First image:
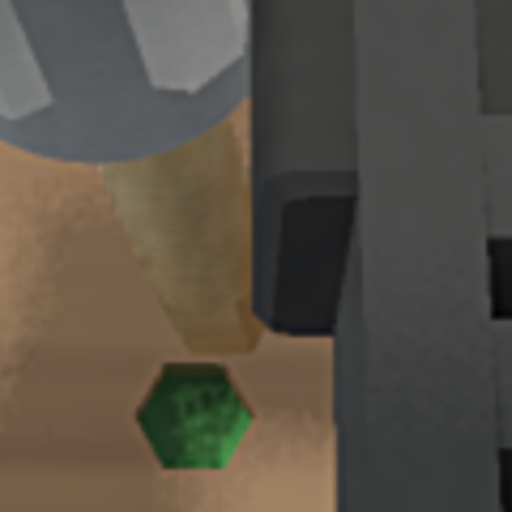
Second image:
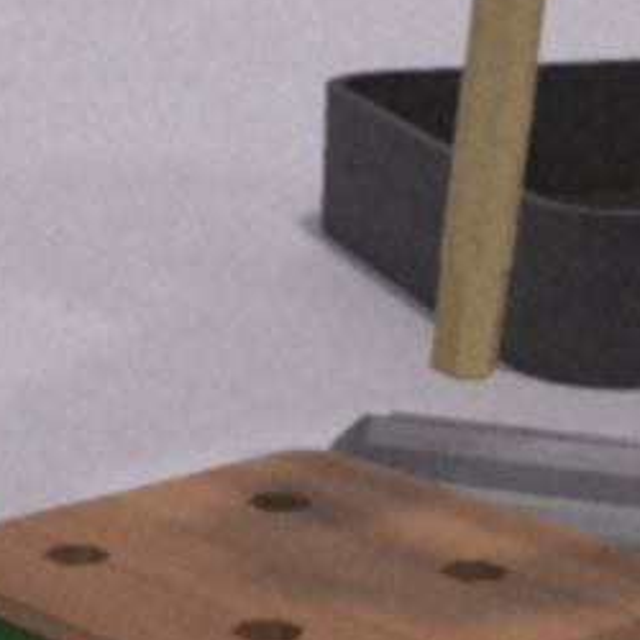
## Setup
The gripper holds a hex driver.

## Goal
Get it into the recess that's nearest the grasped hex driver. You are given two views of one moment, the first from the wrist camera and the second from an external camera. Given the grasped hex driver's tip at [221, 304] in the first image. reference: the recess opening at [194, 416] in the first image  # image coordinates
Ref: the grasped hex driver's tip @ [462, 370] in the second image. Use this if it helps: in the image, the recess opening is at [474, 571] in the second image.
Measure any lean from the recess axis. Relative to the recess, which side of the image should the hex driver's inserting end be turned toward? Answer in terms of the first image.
Left
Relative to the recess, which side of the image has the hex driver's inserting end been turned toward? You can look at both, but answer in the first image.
Right
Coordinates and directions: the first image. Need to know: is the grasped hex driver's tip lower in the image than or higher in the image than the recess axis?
higher
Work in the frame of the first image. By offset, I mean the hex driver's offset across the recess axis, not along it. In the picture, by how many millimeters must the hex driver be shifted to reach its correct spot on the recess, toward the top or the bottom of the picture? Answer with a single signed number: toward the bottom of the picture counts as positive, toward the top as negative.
+1.4 mm
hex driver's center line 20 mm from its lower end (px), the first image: [180, 188]
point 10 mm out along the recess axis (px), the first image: [195, 373]
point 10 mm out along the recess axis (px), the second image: [479, 464]
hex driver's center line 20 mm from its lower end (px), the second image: [490, 151]
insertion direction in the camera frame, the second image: [0.01, 0.95, 0.33]
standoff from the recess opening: 18.6 mm
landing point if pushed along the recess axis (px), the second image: [453, 570]
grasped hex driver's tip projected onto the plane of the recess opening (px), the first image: [217, 391]
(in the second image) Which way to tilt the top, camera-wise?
Away from the camera.
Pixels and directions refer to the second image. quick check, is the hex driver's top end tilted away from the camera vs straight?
no
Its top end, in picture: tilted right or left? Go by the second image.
right
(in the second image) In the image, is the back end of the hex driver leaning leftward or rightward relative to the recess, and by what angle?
Rightward, 4.2°
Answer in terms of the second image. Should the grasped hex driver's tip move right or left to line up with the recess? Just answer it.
right
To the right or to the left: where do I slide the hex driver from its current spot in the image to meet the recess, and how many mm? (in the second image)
To the right, 1.9 mm
